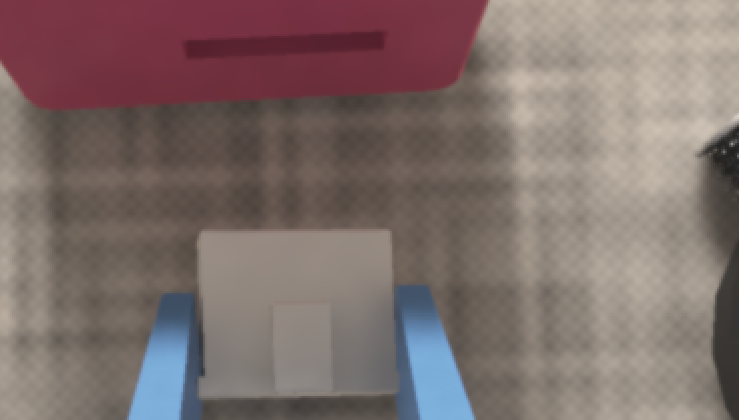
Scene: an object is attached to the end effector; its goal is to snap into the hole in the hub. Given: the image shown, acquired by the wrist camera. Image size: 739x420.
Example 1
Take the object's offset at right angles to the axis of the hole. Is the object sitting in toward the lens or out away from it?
out
